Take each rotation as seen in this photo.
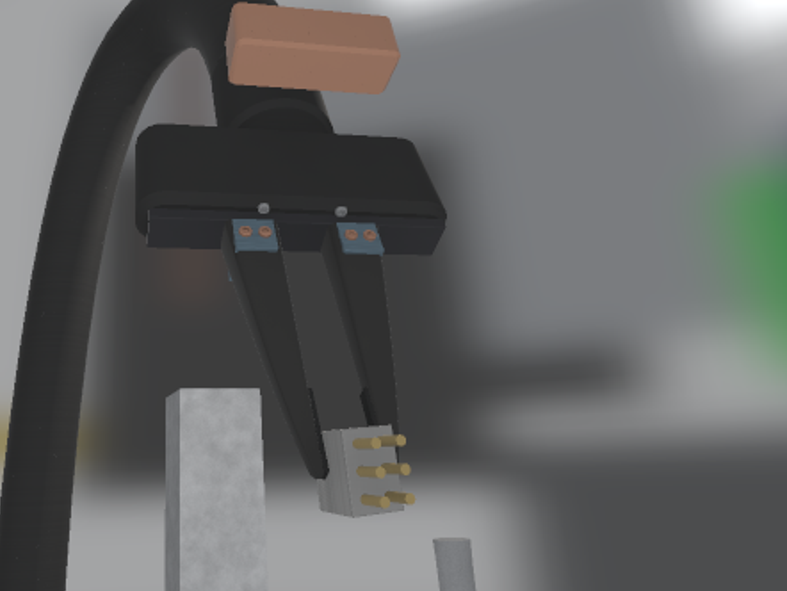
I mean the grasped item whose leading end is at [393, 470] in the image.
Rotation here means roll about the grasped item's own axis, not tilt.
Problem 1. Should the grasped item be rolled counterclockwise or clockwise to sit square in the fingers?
Clockwise
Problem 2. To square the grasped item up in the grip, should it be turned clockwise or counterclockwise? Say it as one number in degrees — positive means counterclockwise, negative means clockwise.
-4
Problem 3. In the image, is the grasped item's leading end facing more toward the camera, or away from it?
Toward
